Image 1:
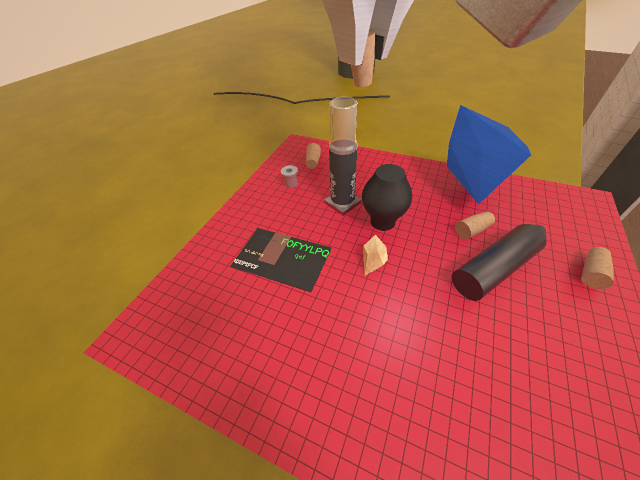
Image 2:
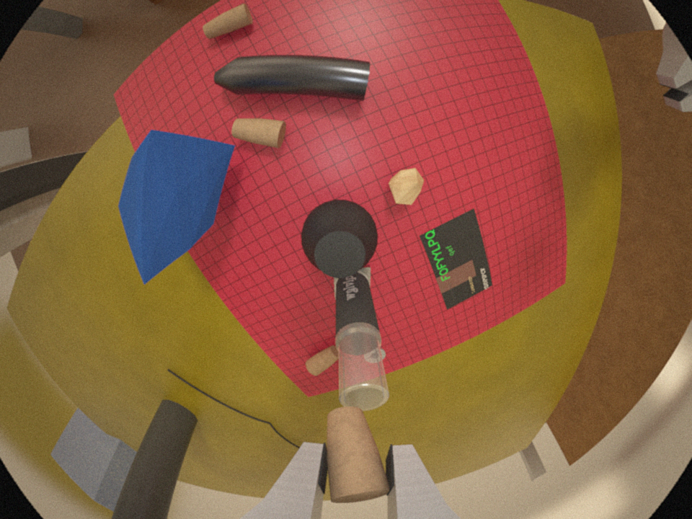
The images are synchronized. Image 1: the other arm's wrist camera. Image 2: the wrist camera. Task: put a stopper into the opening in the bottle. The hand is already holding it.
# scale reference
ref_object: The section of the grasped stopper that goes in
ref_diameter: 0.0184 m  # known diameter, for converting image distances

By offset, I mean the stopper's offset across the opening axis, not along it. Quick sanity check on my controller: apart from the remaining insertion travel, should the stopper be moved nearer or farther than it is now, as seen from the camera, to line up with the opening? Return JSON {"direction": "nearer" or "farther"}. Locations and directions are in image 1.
{"direction": "farther"}
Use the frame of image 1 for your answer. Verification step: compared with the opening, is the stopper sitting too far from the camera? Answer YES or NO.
NO
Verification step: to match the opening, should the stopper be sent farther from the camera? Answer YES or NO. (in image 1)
YES
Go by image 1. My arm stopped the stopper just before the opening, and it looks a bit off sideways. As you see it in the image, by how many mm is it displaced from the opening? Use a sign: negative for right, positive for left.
-16 mm
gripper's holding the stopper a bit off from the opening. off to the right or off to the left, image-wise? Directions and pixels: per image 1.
to the right
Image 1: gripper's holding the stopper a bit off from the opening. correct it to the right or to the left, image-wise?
to the left
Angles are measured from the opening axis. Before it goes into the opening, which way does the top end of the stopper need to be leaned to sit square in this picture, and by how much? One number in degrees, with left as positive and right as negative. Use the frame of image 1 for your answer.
-5°
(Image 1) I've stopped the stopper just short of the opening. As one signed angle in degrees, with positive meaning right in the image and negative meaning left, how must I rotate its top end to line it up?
5°
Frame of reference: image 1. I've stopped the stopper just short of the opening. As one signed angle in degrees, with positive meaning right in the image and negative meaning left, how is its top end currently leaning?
-5°
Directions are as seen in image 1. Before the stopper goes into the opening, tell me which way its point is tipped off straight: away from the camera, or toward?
Away
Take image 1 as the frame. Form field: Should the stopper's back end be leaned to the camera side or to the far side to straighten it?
The back end should be leaned 4° to the far side.
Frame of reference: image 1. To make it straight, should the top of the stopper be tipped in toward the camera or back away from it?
It should be tipped 4 degrees back away from the camera.
